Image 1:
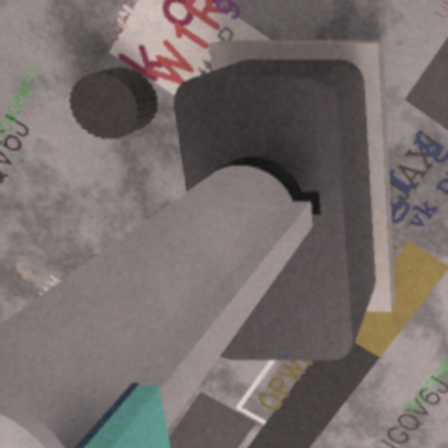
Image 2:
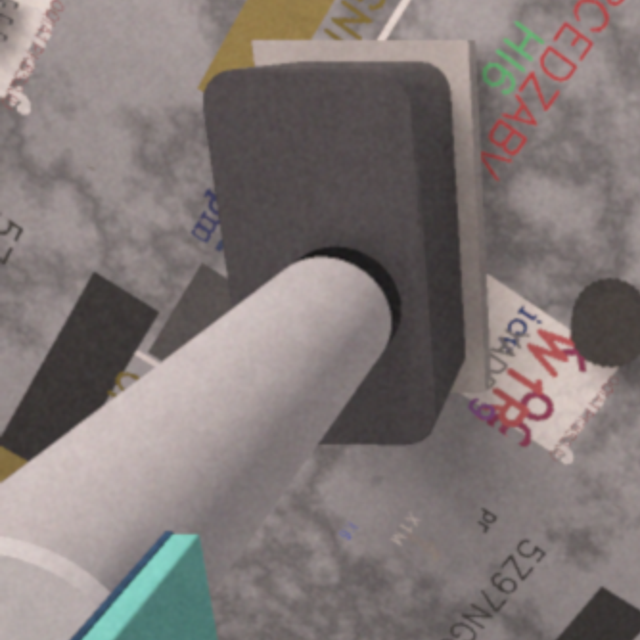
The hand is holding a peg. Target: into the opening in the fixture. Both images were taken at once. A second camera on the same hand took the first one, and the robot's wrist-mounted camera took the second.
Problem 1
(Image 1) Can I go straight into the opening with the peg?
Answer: Yes. It's lined up and straight, so push it straight in.
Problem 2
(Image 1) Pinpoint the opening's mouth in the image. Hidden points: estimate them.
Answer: [256, 203]
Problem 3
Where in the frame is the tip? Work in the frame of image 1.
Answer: [246, 212]
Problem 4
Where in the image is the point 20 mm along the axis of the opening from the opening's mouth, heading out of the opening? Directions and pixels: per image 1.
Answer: [232, 226]
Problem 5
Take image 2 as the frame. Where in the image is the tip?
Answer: [329, 316]
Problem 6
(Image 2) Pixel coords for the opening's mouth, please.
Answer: [341, 304]
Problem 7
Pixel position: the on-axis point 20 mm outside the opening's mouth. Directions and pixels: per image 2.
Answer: [312, 333]
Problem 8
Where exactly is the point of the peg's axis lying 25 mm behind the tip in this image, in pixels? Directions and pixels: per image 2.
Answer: [290, 357]
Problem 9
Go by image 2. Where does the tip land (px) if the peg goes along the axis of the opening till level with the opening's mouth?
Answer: [341, 304]
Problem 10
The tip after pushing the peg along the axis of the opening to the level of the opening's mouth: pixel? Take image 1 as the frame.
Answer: [256, 203]
